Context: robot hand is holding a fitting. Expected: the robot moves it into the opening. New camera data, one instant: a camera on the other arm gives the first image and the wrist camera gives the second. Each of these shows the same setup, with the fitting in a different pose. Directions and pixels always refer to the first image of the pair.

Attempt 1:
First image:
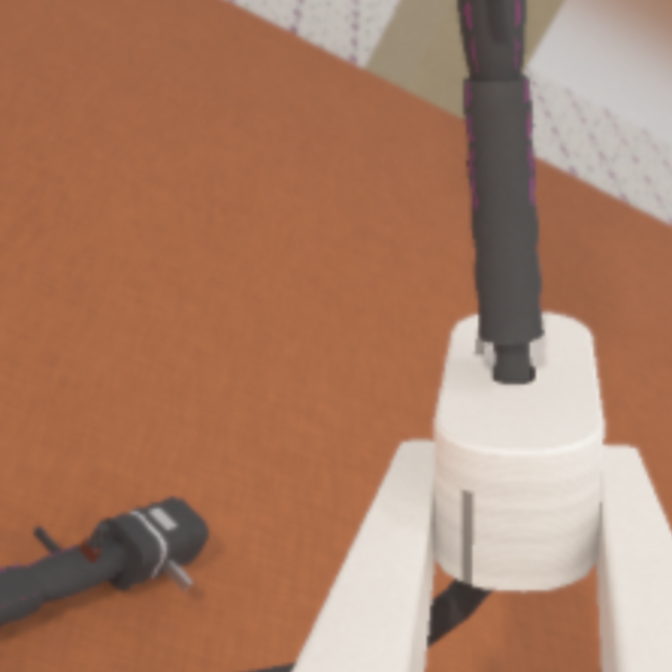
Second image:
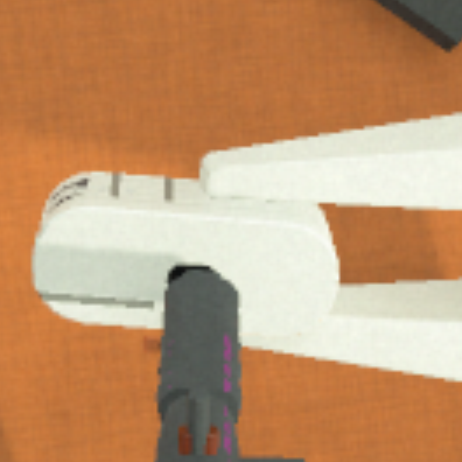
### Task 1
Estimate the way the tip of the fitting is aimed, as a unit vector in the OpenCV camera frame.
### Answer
[0.05, 0.96, 0.26]

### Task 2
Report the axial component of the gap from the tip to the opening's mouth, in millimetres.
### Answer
0.3 mm

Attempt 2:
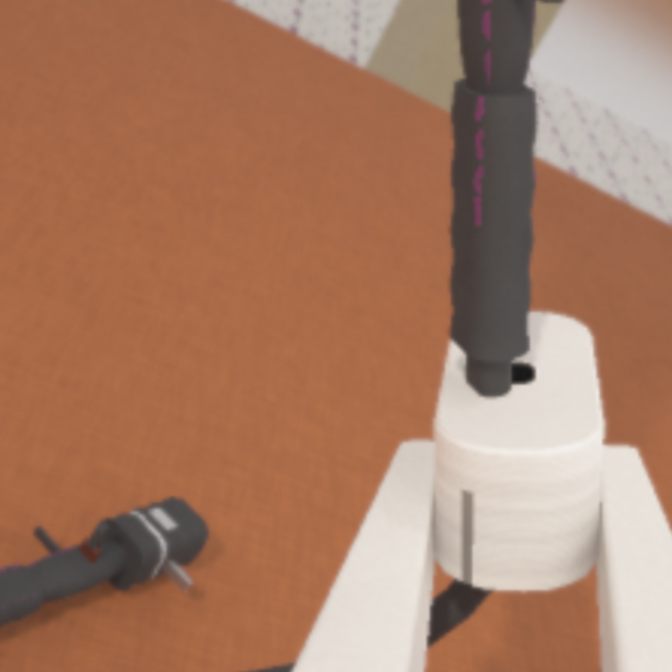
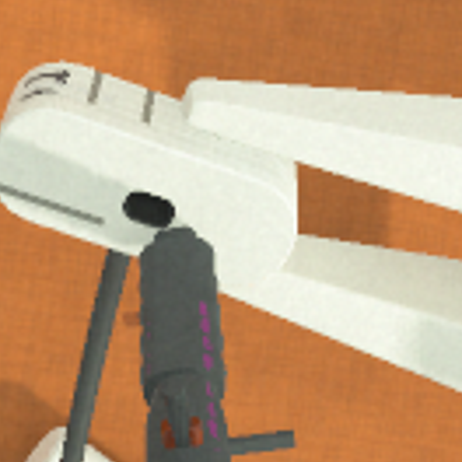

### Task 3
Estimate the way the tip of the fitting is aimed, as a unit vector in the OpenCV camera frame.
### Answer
[-0.03, 0.93, 0.37]

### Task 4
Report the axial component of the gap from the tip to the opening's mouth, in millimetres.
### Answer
0.4 mm
